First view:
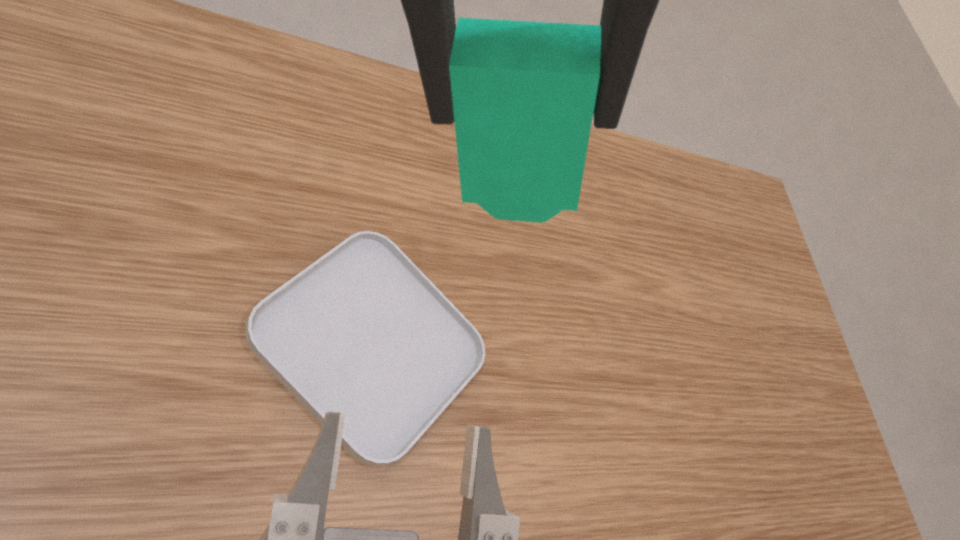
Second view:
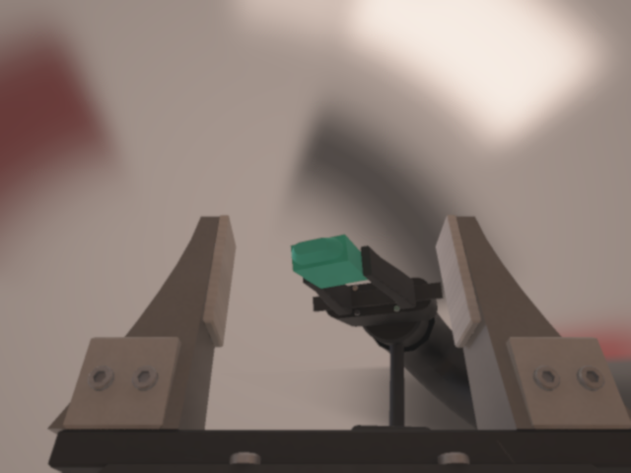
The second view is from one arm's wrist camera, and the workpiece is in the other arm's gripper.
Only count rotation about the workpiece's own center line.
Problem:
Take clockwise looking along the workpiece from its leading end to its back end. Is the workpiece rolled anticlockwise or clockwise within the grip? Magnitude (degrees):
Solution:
Anticlockwise, 3.1 deg

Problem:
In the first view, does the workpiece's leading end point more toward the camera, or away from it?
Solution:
Away
